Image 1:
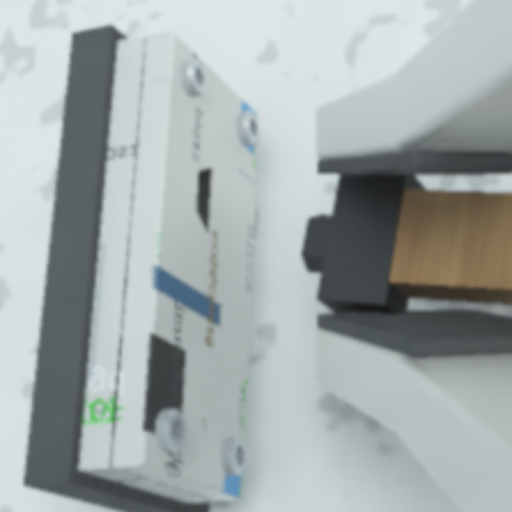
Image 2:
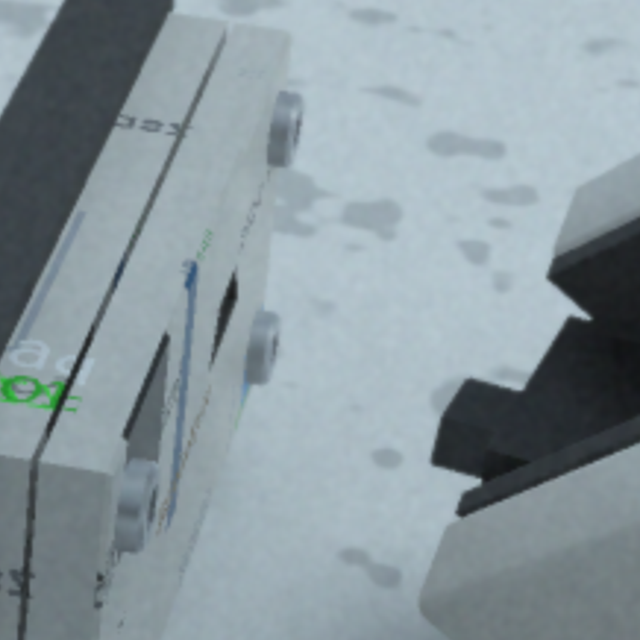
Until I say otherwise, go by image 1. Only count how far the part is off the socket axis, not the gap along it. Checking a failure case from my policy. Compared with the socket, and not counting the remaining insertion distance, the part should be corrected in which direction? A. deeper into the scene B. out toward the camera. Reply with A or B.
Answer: A
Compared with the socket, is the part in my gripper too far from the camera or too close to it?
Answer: It's too close to the camera.
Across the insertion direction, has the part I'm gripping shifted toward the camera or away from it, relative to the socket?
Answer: It has shifted toward the camera.
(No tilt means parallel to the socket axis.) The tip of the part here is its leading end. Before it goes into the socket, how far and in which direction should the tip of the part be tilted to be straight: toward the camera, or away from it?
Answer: 4° toward the camera
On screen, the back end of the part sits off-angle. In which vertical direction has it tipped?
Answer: Down
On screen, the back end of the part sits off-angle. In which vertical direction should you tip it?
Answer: Up
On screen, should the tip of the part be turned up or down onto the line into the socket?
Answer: down
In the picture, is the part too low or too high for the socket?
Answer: It's too low in the picture.
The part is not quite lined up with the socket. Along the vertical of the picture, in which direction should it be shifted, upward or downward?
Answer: Upward
